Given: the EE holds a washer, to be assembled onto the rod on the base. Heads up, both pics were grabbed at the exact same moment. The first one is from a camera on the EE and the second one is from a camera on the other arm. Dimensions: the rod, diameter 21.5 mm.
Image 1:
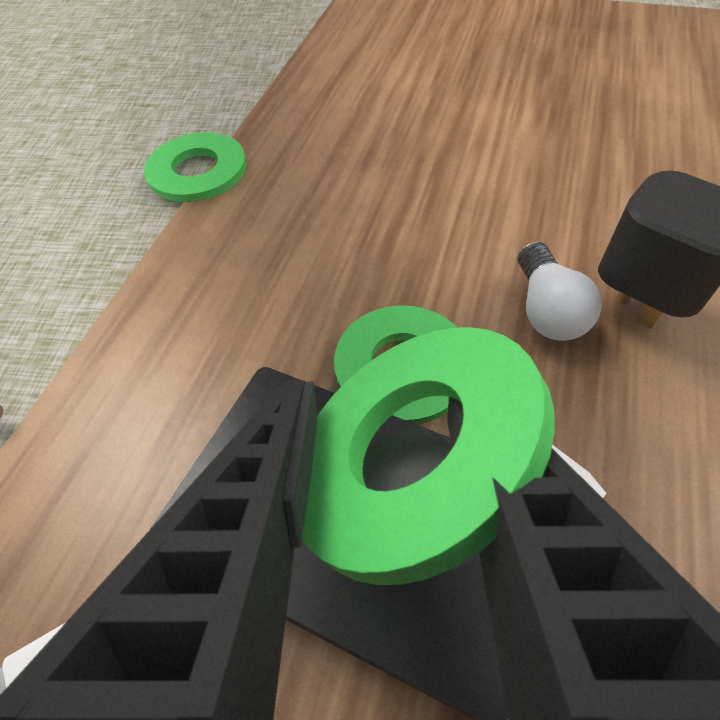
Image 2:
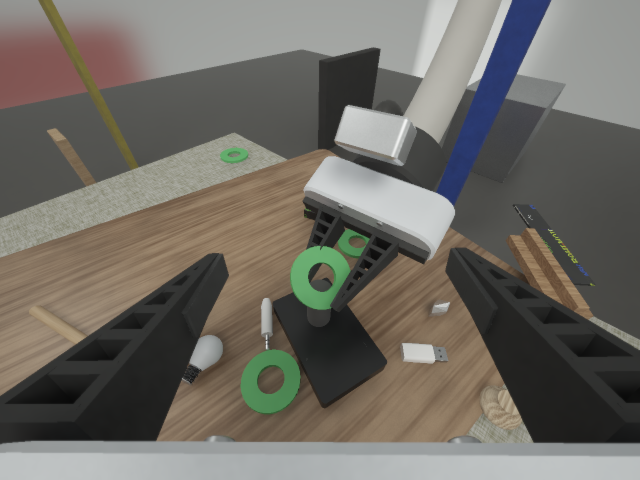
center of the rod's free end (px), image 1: (412, 476)
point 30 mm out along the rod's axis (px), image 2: (320, 267)
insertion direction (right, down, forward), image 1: [0.05, 0.56, 0.83]
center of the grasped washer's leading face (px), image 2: (320, 277)
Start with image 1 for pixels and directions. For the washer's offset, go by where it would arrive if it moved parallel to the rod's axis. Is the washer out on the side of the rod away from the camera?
No
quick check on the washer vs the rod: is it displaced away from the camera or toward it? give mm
toward the camera, 0.9 mm
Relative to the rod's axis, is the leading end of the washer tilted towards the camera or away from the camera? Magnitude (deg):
11° towards
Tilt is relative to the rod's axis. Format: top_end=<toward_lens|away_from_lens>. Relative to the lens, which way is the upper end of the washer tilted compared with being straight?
top_end=away_from_lens
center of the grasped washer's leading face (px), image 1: (416, 447)
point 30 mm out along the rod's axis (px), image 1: (419, 402)
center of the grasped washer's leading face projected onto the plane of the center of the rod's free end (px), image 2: (320, 289)
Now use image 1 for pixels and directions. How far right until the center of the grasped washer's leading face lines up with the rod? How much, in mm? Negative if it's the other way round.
-0.2
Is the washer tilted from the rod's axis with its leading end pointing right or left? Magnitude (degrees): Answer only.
33° right
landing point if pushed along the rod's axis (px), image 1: (413, 481)
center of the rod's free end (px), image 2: (319, 290)
